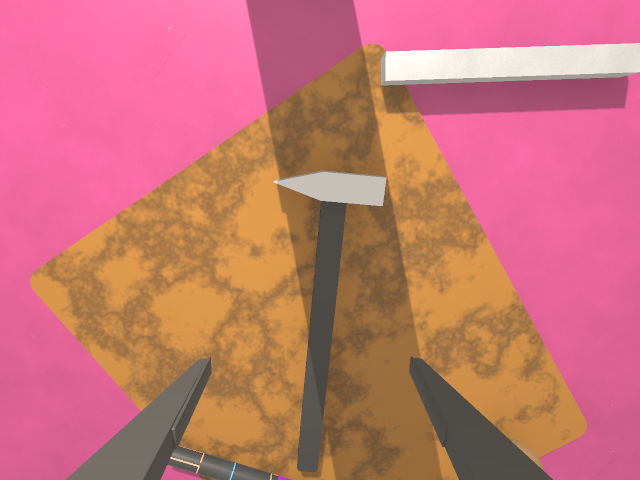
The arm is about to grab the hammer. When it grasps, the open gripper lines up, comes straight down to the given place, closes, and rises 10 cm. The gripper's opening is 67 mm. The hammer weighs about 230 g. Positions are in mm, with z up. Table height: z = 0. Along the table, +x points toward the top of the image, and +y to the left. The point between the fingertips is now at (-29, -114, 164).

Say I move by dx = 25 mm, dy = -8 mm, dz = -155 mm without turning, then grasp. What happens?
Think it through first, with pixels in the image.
Open fingertips: (277, 215) and (367, 216)
Their height above the table: 9 mm
Way in: clear.
The fingers overlap it by 6 mm from their tips.
Width at the pads: 18 mm
Once gripped, the pads press on it head-on.
Weight: about 230 g
Center of mass: (335, 215), 3 mm horizontally from the middle of where it's gripped
The pads can hold that.
Answer: It's held firmly, and lifts cleanly.
